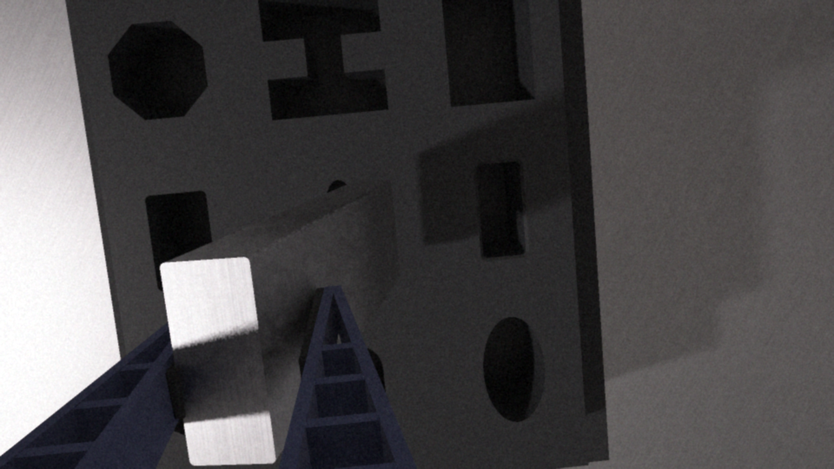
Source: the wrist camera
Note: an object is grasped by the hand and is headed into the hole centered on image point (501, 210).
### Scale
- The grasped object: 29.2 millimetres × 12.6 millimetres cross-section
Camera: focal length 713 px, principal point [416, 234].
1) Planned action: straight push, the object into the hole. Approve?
Not yet. Swing the object's rear end 9° right and 2° up in the image, pivoting on its tip. Move the object 41 mm right and 4 mm up in the image. Then guide it straight in.

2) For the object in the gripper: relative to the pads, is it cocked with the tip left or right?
Right

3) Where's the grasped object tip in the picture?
[374, 230]

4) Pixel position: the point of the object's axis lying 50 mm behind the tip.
[333, 266]

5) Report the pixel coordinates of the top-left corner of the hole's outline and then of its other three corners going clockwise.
[476, 165], [519, 161], [526, 254], [483, 258]

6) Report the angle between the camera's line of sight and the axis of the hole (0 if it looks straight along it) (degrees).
10°

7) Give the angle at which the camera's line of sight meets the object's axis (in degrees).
14°

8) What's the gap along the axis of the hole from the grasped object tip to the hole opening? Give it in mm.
Unclear when looking along the axis: about 18 to 42 mm. A side view would help.

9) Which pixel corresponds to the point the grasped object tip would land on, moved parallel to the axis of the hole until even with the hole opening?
[376, 222]

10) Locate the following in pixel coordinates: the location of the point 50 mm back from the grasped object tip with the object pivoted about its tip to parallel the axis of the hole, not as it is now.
[369, 258]
